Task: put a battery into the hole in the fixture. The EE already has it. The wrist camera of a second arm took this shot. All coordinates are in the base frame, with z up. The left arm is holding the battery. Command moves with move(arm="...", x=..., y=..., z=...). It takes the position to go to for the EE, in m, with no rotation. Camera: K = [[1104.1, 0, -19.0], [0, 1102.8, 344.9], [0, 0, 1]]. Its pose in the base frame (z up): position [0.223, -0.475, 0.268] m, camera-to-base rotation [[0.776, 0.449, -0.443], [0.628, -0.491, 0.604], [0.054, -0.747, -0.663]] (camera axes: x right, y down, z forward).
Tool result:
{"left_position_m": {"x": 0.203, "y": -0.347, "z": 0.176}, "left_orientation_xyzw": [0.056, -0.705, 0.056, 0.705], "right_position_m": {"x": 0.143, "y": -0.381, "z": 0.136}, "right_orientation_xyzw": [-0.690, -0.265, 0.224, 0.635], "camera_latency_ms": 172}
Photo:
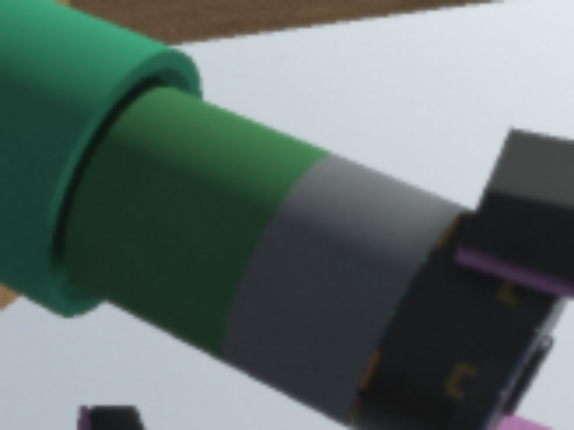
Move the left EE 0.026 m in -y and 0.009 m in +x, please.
move(arm="left", x=0.212, y=-0.373, z=0.176)
